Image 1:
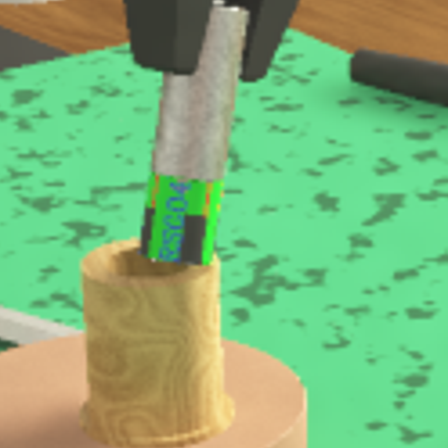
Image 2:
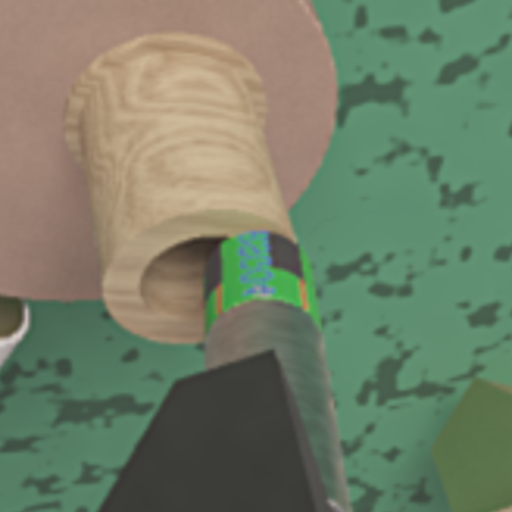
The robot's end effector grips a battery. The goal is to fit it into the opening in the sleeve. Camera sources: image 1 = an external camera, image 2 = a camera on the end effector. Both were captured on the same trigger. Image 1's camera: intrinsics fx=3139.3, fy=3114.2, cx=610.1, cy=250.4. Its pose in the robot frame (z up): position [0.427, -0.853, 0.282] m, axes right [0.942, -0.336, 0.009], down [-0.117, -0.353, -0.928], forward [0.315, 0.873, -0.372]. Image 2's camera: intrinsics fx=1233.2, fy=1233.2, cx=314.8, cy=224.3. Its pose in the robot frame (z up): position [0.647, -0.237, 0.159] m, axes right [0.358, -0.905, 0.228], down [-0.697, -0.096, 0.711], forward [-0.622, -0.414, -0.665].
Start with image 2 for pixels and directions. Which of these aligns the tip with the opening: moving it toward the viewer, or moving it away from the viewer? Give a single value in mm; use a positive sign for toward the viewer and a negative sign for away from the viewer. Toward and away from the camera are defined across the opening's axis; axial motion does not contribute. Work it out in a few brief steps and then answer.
Image 2: tip at (258, 276), opening at (203, 279)
Image 1: tip at (174, 259), opening at (149, 262)
Let g be the gap along the axis, d the offset away from image 2's camera, and s the offset to the right in image 2
s ≈ 7.1 mm
In image 2 it looks 1.2 mm out along the axis: 0.76 g + 0.65 d - 0.02 s = 1.2
In image 1 it looks 0.2 mm out along the axis: 0.93 g - 0.23 d - 0.29 s = 0.2
Solving: g = 2.3 mm, d = -0.6 mm
Answer: -0.6

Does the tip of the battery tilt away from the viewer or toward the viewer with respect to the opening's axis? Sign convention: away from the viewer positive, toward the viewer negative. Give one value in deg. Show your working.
If it were straight, the battery would be seen about 50° from end-on
It's seen about 31° from end-on
Its tail end leans 50 - 31 = 19° toward the viewer, so its tip points away from the viewer
Answer: 19

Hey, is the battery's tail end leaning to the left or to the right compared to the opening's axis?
Left
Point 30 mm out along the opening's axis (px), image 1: (142, 117)
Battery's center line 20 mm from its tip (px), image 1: (189, 158)
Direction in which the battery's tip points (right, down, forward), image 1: [-0.15, 0.99, 0.07]
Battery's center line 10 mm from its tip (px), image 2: (261, 318)
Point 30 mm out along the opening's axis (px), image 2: (246, 471)
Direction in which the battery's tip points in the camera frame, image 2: [-0.09, -0.48, 0.87]
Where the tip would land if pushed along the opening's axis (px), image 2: (254, 264)
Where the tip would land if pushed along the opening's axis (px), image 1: (175, 270)
